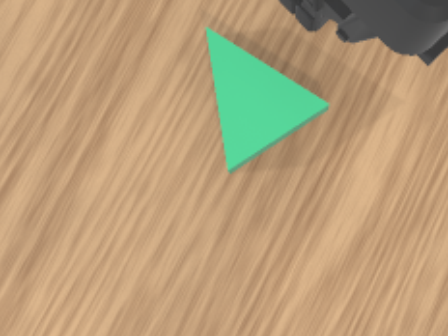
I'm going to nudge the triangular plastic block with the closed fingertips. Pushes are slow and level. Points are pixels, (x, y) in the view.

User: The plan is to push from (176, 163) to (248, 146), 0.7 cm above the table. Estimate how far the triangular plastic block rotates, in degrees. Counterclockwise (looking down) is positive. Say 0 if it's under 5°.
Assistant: 31

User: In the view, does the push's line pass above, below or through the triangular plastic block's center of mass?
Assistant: Below it

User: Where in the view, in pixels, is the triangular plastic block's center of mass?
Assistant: (254, 103)

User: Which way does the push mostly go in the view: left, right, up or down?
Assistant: right
